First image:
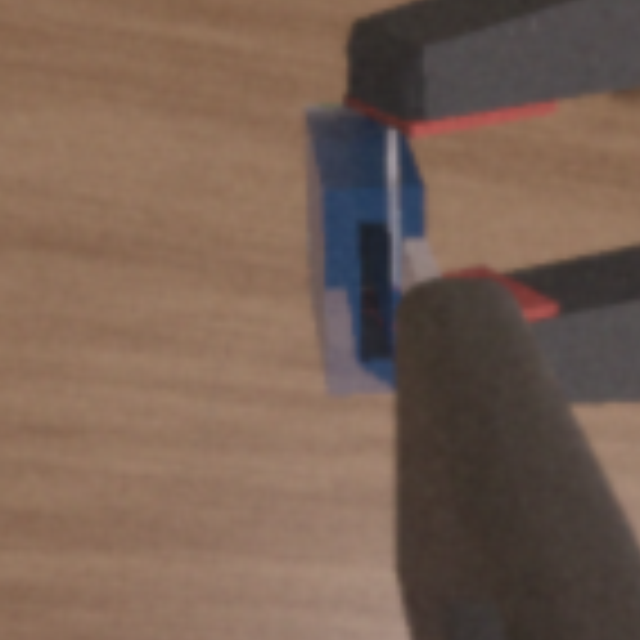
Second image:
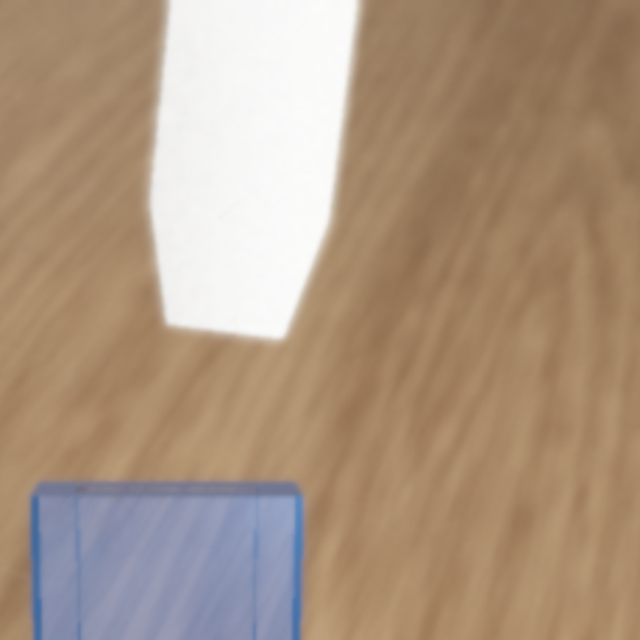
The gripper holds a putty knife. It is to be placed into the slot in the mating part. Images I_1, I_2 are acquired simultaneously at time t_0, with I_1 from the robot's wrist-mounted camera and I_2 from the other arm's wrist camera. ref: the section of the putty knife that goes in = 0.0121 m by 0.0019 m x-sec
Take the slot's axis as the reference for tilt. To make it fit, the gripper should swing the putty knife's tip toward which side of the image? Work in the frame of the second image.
Right
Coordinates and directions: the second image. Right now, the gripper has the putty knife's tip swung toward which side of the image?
Left
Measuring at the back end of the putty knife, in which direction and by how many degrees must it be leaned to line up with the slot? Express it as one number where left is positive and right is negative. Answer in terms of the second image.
+6°
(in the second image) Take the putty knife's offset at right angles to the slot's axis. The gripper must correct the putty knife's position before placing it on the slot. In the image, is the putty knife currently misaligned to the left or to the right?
To the right
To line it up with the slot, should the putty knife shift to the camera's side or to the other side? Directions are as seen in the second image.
the other side
